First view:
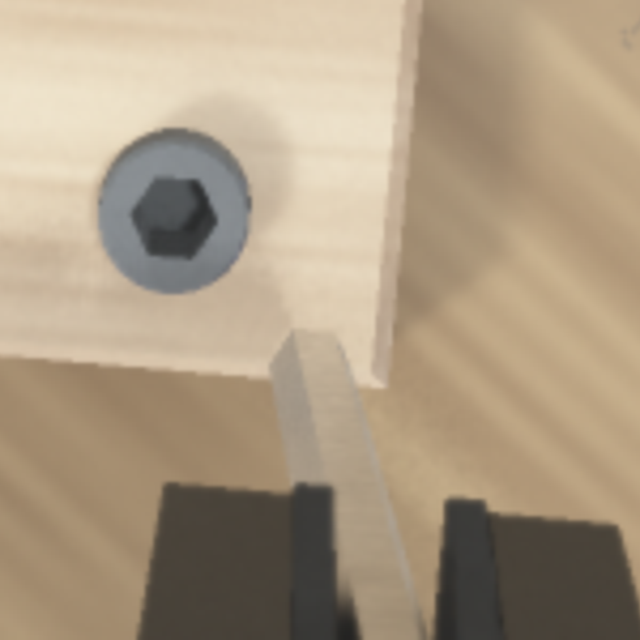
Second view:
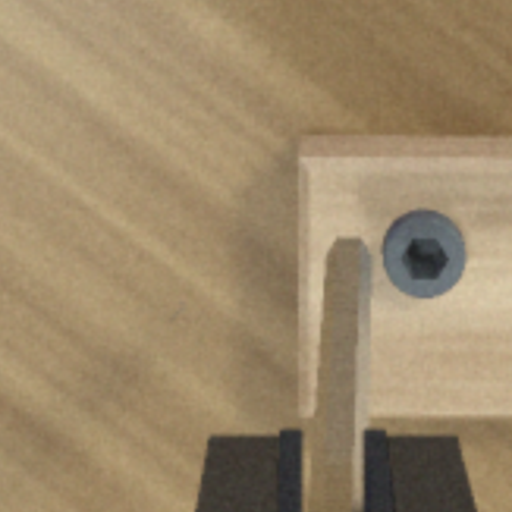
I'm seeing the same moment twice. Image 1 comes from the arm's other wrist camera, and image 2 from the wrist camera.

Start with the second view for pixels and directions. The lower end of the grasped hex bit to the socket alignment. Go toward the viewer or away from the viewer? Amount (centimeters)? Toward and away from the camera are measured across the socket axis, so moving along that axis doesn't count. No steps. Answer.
away, 0.62 cm
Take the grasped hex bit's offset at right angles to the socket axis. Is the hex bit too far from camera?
No
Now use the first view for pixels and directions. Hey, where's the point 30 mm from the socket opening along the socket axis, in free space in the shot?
[165, 359]
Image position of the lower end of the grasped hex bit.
[310, 367]
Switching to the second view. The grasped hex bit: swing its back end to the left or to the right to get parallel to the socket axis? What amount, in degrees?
right, 2°
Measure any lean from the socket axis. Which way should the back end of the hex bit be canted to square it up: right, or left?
It should be canted right.
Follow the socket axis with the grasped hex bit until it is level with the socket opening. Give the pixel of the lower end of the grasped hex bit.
[348, 216]
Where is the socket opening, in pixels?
[424, 259]
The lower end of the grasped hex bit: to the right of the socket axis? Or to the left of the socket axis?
left
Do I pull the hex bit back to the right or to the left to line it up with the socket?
right
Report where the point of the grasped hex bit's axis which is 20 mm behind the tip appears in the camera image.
[345, 341]
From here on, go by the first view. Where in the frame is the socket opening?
[174, 218]
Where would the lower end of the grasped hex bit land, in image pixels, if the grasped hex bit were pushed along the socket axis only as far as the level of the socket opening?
[306, 310]
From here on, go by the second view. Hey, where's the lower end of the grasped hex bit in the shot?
[349, 254]
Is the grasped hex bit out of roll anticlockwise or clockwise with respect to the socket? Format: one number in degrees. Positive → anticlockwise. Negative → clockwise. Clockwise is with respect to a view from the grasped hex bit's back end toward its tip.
0
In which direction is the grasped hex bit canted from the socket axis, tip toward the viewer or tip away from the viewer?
toward
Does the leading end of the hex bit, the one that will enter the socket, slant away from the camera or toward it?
toward
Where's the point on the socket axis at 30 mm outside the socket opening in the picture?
[437, 369]
